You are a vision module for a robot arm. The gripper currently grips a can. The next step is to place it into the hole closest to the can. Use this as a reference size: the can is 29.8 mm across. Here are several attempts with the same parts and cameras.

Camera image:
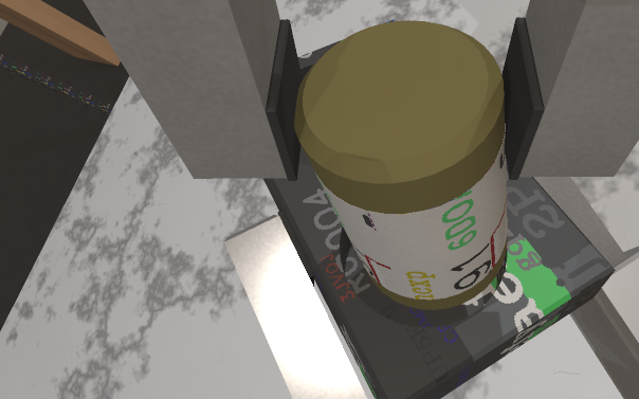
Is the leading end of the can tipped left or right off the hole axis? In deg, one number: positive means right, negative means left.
9.7
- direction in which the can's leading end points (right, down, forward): [0.18, 0.62, 0.76]

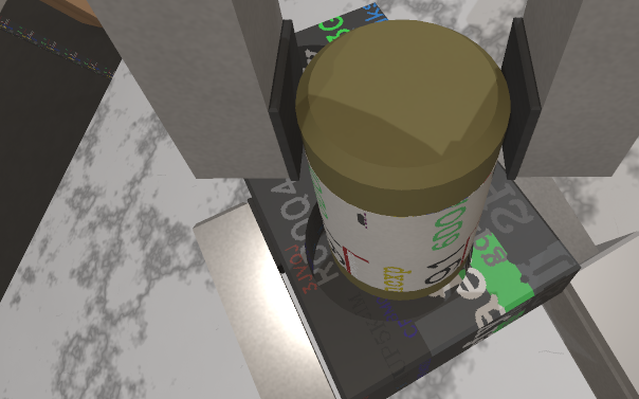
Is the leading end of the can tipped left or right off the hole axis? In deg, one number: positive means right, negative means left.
0.0
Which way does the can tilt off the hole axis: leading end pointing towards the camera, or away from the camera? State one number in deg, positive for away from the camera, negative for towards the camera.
0.0
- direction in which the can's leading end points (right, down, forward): [0.01, 0.58, 0.82]

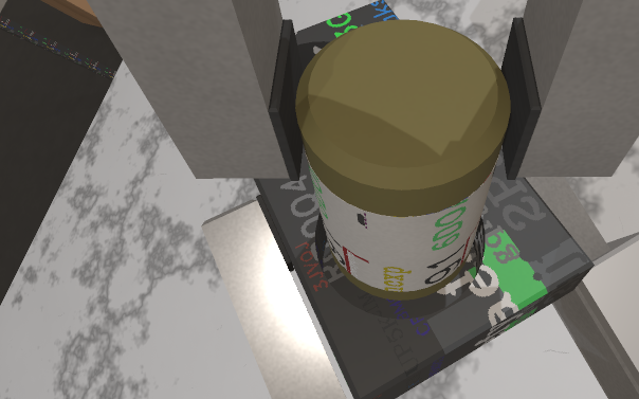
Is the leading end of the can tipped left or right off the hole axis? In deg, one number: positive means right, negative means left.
0.0
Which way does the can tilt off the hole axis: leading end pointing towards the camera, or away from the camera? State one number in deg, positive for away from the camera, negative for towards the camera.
0.0
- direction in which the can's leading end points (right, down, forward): [0.01, 0.58, 0.82]
